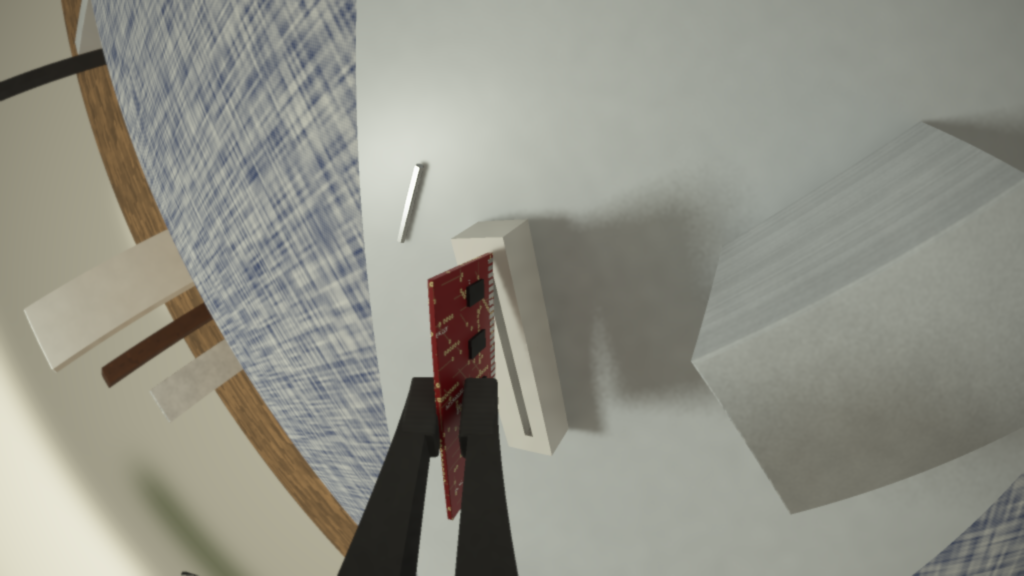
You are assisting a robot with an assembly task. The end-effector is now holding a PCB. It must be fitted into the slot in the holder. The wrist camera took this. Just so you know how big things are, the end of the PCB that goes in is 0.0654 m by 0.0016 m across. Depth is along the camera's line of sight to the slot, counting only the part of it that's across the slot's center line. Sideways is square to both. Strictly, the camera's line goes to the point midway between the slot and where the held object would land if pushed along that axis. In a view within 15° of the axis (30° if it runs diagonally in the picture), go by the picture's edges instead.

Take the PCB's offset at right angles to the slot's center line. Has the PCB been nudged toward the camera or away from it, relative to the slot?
Toward it
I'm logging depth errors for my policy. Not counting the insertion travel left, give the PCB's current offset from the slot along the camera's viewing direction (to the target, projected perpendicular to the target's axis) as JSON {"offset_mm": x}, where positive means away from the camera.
{"offset_mm": -4.0}
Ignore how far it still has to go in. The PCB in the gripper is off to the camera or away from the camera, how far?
To the camera, 4.0 mm.
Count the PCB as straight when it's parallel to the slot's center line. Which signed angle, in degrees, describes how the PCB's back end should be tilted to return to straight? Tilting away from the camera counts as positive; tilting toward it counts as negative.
+18.6°
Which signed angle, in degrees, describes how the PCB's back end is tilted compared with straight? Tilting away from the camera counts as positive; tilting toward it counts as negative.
-18.6°
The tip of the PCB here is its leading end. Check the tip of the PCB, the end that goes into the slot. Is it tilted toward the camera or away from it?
Away from it
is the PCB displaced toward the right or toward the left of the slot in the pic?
toward the left
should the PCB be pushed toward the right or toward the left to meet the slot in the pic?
toward the right
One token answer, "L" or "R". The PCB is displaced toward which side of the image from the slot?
L
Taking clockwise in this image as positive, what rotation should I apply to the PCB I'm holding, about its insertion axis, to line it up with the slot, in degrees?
-6.2°
